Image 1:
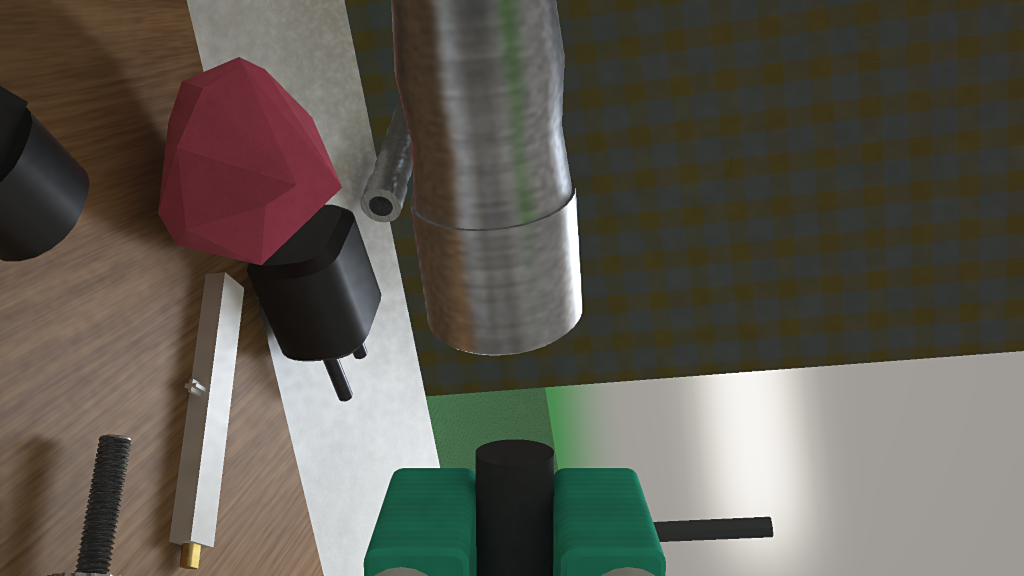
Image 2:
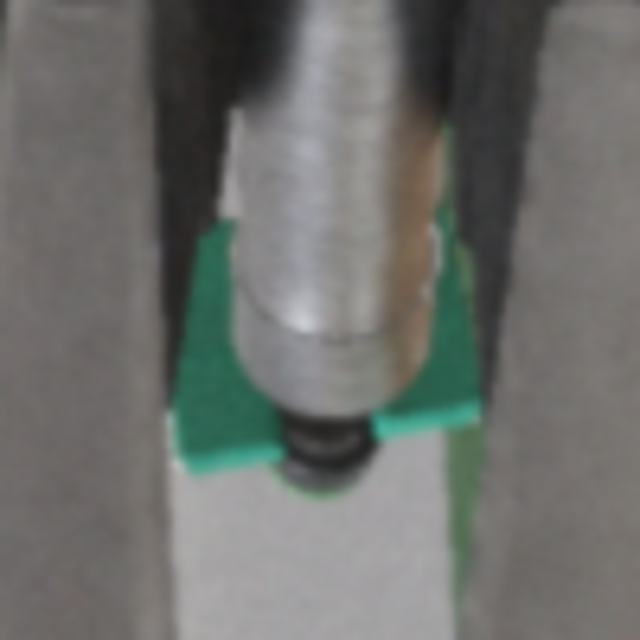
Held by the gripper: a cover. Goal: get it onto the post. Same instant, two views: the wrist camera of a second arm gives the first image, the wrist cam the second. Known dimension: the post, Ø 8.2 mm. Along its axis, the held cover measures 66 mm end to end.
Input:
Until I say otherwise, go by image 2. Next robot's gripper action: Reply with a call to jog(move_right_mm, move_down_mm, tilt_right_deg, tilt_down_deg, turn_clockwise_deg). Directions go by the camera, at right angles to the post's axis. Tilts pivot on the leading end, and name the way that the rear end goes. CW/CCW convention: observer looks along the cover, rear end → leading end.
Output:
jog(-0.2, 3.8, 0, 21, 0)
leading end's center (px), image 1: (505, 313)
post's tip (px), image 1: (514, 452)
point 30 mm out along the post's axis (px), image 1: (514, 158)
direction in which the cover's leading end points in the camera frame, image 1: [0.08, 0.86, 0.50]
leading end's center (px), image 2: (331, 329)
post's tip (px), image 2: (326, 394)
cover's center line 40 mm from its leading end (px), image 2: (346, 37)
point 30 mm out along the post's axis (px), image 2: (330, 362)
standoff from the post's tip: 15.3 mm
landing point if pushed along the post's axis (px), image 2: (329, 348)
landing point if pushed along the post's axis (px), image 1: (505, 464)
